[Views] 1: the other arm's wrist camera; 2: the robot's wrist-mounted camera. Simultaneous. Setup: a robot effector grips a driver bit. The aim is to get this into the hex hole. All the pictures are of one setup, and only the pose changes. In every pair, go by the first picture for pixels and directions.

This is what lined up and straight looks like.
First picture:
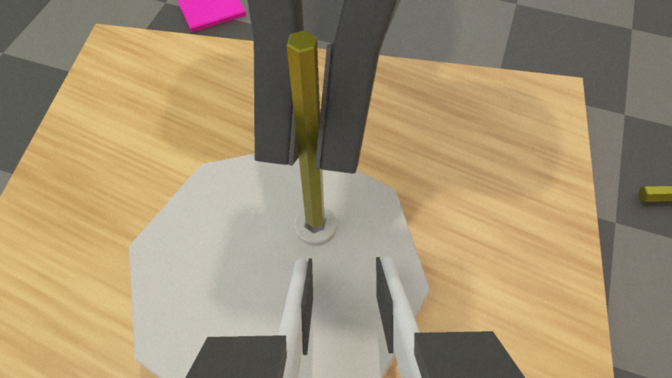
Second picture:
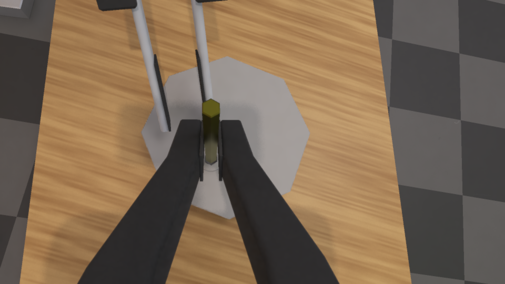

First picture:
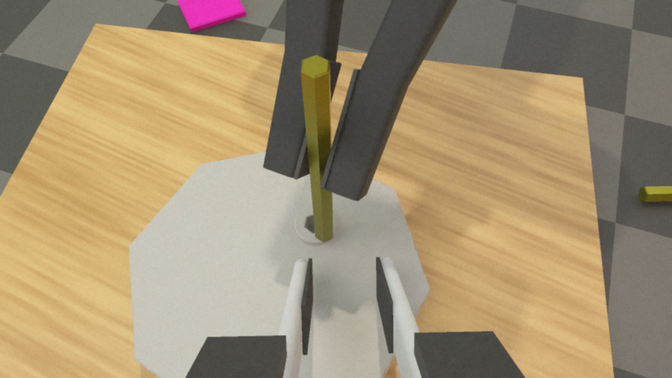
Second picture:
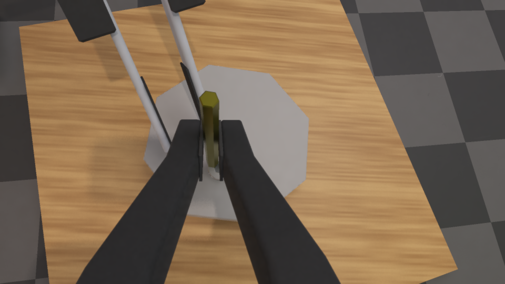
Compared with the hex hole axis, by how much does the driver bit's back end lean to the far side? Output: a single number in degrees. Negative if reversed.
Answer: 0
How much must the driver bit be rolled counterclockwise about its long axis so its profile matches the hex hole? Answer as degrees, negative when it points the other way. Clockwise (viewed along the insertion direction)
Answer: -6
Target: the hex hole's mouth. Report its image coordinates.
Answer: (315, 222)
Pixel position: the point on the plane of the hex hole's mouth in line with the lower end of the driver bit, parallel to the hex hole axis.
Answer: (324, 234)

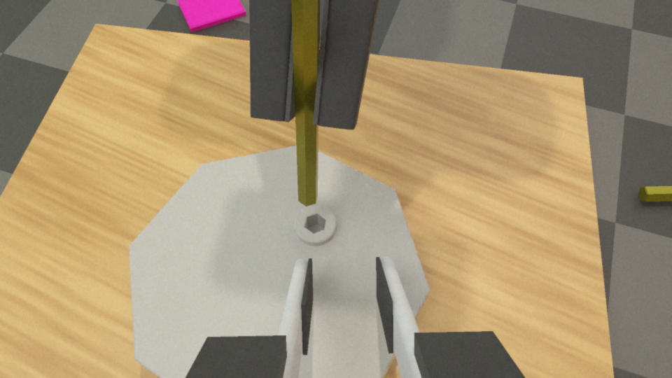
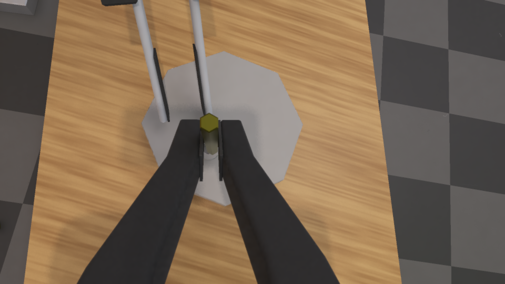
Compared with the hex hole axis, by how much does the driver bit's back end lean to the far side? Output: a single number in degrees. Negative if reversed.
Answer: 6
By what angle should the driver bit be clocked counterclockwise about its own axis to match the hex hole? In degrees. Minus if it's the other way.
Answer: 0
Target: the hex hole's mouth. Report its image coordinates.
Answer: (315, 222)
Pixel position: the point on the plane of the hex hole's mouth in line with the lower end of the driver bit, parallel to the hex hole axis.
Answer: (309, 213)

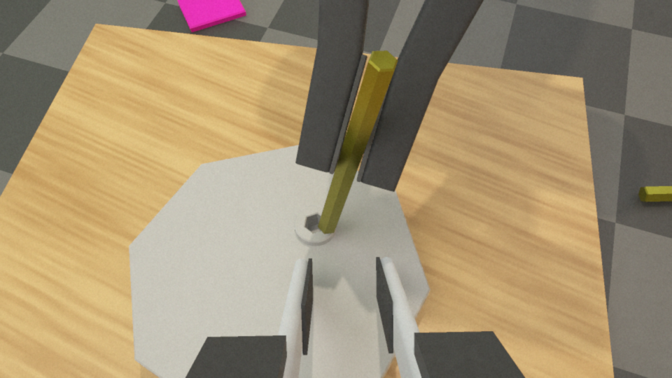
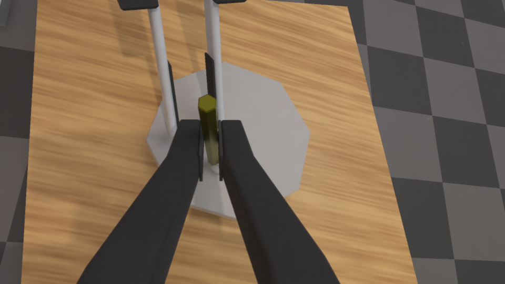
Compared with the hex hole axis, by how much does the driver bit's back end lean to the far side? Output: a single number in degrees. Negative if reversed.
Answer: -1
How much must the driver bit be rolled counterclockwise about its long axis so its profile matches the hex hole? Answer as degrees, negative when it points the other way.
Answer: 9
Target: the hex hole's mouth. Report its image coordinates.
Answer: (315, 222)
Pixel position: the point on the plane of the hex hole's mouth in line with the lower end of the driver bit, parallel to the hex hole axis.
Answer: (327, 227)
